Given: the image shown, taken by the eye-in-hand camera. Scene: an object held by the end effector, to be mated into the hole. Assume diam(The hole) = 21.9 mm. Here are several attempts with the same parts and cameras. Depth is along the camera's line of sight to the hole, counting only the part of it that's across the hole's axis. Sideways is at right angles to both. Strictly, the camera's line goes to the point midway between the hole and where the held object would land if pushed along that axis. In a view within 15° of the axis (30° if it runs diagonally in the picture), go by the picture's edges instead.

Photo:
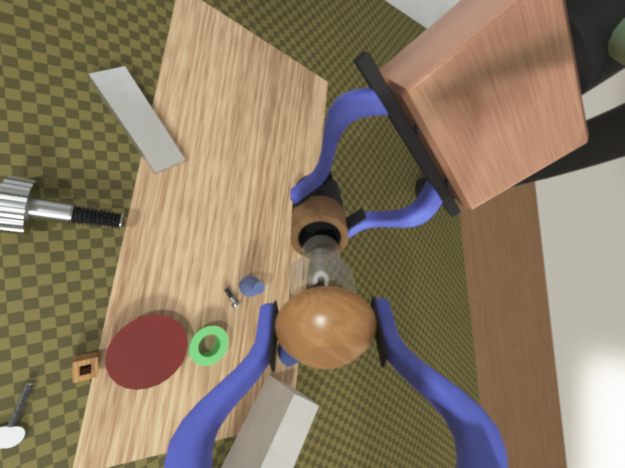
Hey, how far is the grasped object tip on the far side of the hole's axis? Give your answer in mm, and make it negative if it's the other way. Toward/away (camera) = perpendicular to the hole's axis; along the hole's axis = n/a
4.8
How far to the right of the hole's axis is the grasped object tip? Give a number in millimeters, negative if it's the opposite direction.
0.2
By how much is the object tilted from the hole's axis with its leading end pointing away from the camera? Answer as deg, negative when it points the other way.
0
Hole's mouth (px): [319, 238]
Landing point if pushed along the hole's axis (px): [320, 245]
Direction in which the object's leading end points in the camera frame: [-0.02, -0.63, 0.77]

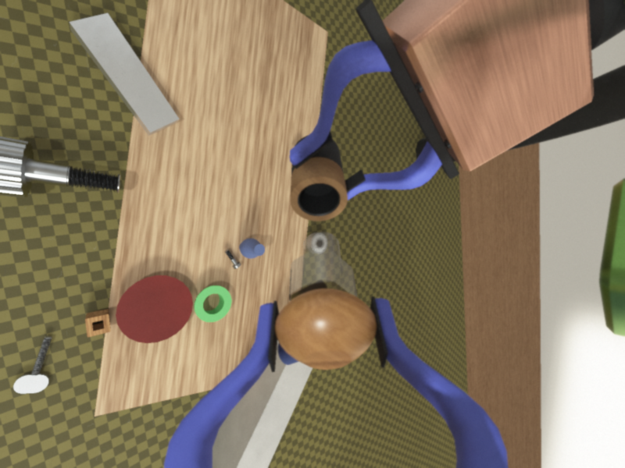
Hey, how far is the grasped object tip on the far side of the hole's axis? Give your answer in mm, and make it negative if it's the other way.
13.6
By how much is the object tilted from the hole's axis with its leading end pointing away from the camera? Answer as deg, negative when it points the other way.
3
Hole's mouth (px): [318, 200]
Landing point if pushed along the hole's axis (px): [319, 218]
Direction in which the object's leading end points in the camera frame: [-0.02, -0.70, 0.72]

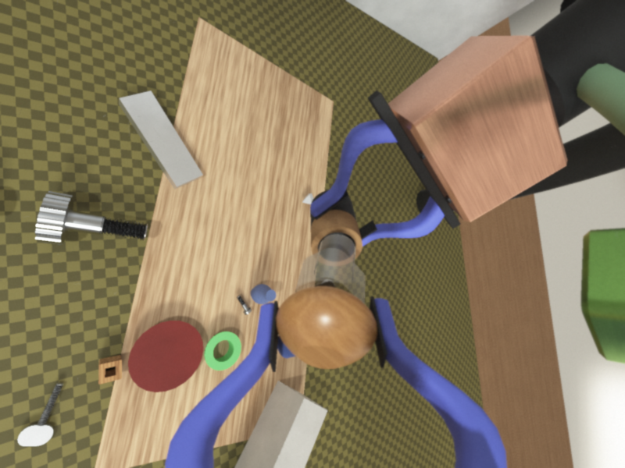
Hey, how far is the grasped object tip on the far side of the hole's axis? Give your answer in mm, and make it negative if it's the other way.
-13.6
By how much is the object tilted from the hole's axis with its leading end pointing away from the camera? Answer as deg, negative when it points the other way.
-2
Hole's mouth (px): [336, 247]
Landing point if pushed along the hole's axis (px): [335, 229]
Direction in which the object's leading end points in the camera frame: [0.17, -0.65, 0.74]

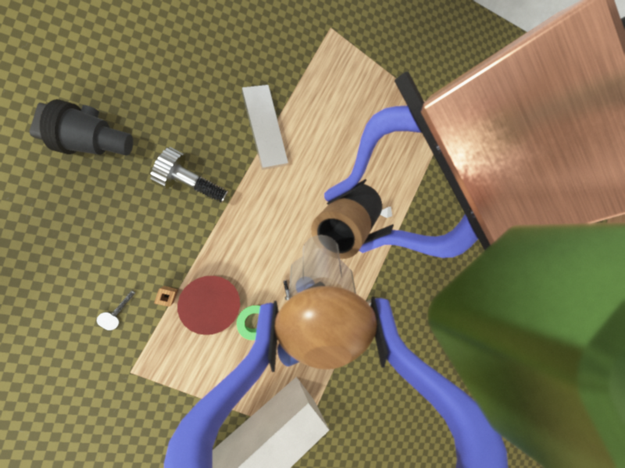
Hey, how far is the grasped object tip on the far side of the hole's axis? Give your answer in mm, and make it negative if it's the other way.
1.4
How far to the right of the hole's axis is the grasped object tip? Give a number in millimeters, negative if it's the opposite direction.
-2.6
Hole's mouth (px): [335, 236]
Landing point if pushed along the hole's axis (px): [330, 235]
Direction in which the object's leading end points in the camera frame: [-0.02, -0.63, 0.77]

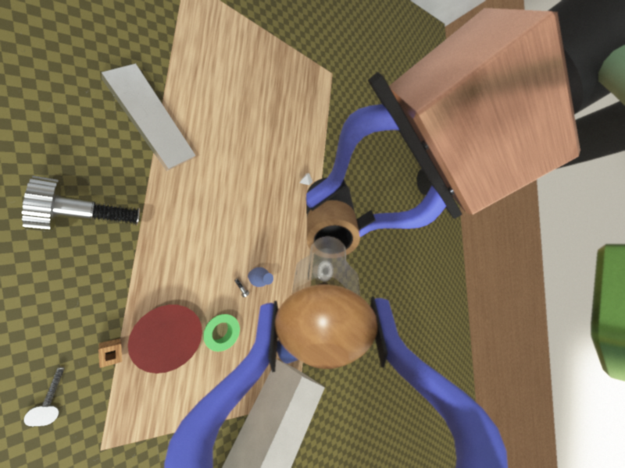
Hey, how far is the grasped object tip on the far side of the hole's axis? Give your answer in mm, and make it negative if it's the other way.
-5.5
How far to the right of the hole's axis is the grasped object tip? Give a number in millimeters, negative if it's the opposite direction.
-3.6
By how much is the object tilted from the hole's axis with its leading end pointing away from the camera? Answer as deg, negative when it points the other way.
5
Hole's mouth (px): [333, 240]
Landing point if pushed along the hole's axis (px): [326, 234]
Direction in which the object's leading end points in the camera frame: [0.06, -0.61, 0.79]

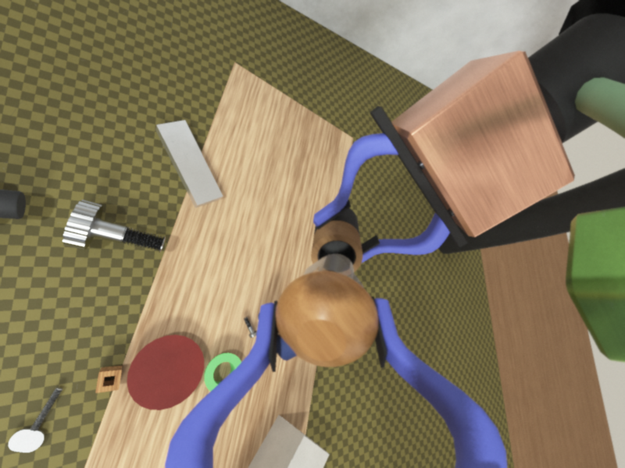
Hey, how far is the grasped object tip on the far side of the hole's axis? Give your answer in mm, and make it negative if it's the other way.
-1.0
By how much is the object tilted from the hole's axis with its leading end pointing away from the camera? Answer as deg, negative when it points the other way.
11
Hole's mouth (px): [336, 257]
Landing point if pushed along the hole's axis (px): [336, 255]
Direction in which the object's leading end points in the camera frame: [0.17, -0.31, 0.94]

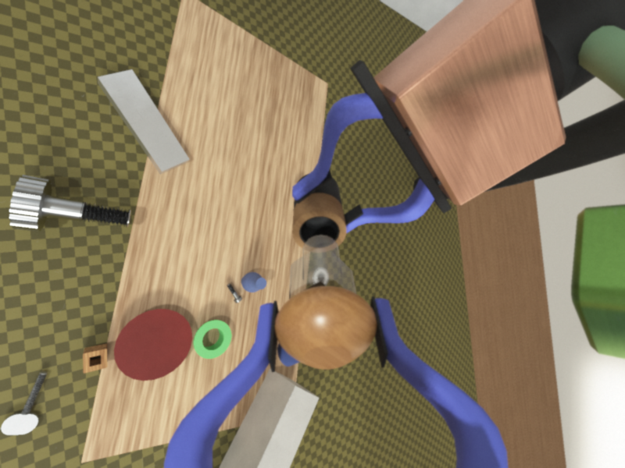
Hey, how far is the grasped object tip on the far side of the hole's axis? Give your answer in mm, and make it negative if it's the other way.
0.0
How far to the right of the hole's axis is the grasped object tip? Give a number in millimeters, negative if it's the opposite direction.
0.0
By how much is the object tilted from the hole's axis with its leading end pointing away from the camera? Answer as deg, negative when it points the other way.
0
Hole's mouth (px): [319, 232]
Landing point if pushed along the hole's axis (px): [319, 232]
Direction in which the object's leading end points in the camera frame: [-0.02, -0.63, 0.77]

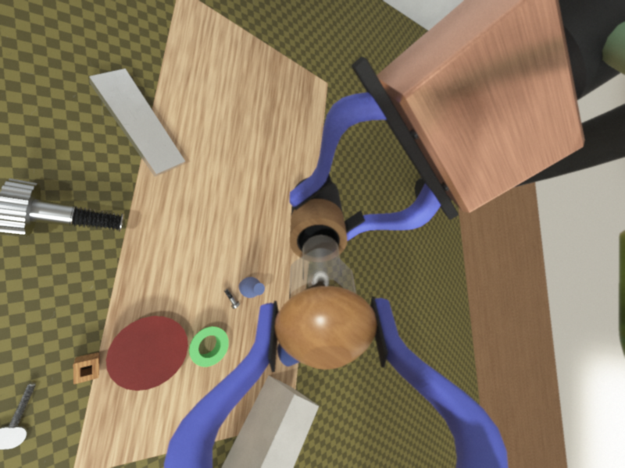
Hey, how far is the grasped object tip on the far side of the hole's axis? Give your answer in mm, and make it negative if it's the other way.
2.7
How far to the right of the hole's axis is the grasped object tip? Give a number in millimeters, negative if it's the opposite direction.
0.9
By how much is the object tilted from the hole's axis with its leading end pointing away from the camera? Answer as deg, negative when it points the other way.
0
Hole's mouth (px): [318, 241]
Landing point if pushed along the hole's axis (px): [320, 245]
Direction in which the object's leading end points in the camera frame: [-0.02, -0.63, 0.77]
